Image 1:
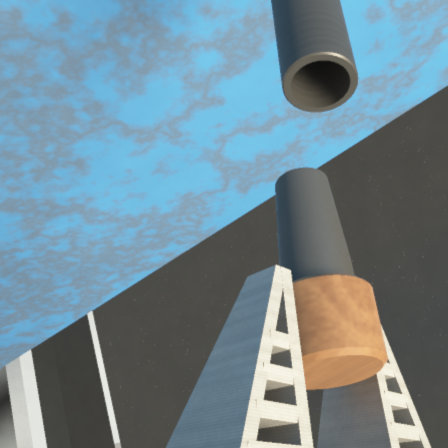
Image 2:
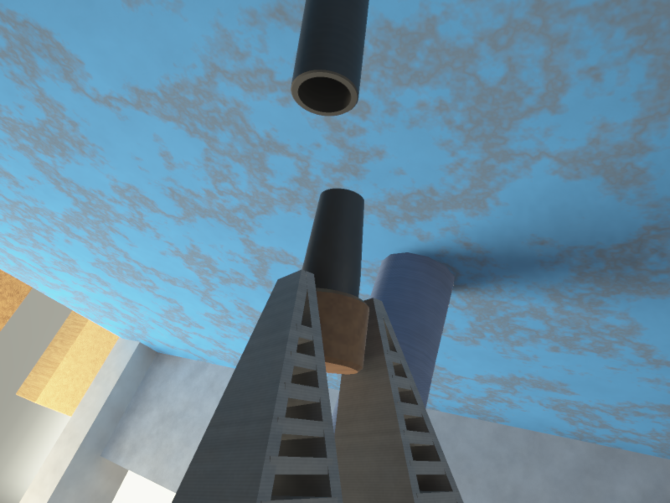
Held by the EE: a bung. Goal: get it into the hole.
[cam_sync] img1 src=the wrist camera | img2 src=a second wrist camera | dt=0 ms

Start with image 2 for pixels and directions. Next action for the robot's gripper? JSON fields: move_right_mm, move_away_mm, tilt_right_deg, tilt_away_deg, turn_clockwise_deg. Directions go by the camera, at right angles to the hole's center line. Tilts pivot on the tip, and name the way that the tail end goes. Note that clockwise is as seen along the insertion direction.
{"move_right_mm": -8.0, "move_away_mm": 0.0, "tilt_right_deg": 2, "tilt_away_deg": 2, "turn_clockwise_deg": 0}
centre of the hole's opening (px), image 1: (320, 84)
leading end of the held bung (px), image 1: (301, 184)
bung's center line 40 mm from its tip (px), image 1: (331, 363)
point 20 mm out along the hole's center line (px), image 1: (331, 145)
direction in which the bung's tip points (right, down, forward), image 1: [-0.15, -0.85, 0.51]
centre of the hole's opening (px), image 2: (324, 95)
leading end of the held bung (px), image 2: (342, 199)
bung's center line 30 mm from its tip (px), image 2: (325, 314)
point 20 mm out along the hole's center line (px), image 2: (315, 158)
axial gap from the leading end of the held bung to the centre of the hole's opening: 31 mm
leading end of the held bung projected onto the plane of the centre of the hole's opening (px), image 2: (353, 99)
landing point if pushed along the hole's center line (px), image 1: (288, 85)
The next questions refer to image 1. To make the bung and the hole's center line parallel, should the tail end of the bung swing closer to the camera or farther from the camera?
closer
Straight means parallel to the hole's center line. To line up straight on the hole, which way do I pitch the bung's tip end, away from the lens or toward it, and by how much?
Away from the lens, 2°
